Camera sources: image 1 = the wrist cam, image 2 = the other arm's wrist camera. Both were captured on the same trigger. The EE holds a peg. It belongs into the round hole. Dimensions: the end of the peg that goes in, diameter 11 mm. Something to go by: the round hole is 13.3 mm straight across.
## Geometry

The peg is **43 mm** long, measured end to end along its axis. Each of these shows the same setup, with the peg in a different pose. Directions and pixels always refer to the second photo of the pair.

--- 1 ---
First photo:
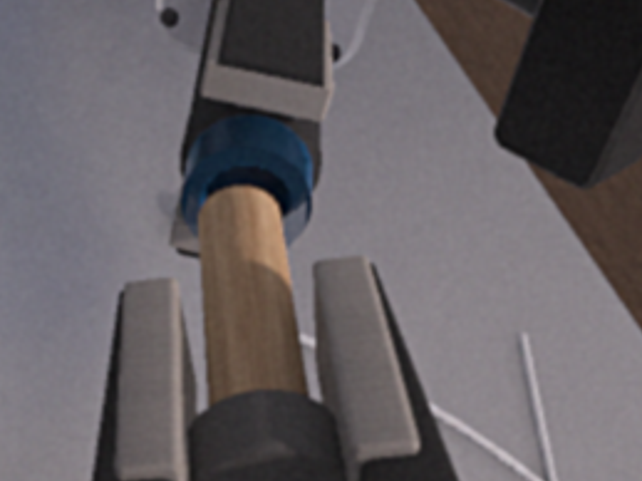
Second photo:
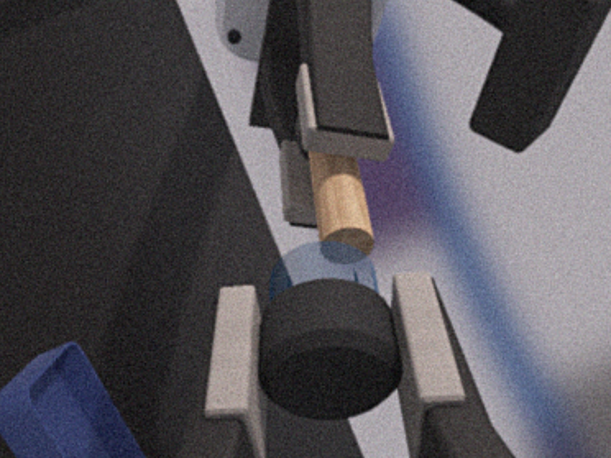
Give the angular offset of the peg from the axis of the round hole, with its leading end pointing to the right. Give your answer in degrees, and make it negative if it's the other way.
2
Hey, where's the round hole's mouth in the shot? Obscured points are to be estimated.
[322, 282]
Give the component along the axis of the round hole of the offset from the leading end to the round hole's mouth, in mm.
12.1

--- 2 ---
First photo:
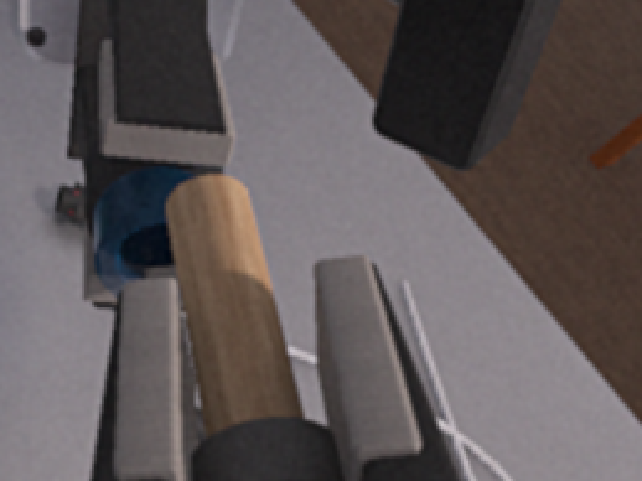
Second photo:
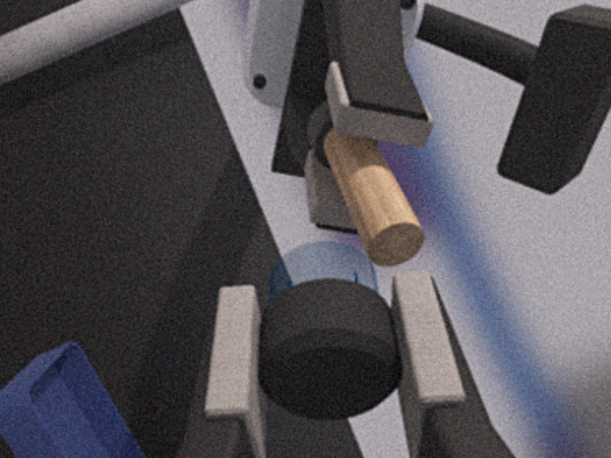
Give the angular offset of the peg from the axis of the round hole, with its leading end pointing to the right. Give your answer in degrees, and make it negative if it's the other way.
9
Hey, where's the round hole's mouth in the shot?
[322, 282]
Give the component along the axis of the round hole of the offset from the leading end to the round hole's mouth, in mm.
4.9
